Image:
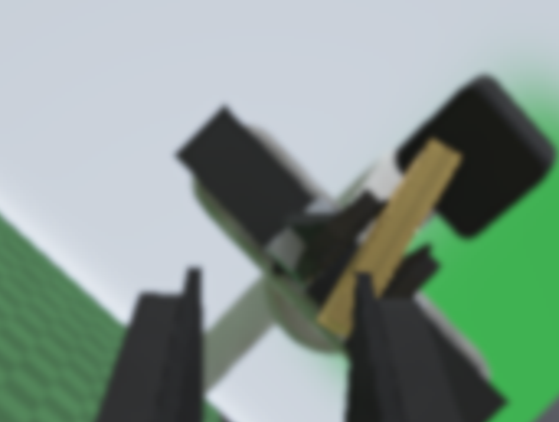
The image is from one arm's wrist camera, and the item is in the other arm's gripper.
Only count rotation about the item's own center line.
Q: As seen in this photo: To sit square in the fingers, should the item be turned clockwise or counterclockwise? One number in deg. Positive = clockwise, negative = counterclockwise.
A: +15
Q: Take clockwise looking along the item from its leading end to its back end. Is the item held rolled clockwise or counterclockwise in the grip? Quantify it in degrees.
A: counterclockwise, 15 degrees
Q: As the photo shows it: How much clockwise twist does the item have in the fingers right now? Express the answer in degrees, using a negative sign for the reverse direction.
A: -15
